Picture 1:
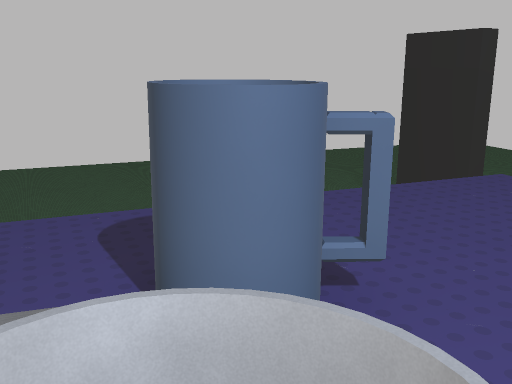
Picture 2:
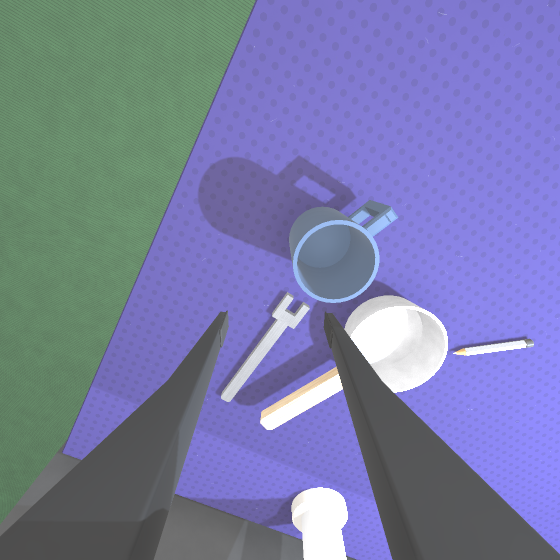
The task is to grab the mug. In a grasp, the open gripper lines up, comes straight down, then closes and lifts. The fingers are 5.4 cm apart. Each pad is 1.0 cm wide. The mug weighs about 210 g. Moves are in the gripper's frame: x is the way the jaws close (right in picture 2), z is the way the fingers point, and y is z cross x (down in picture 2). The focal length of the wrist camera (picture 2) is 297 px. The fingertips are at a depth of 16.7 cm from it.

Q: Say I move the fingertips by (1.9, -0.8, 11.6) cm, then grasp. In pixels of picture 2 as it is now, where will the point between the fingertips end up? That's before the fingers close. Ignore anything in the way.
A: (298, 252)

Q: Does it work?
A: Yes
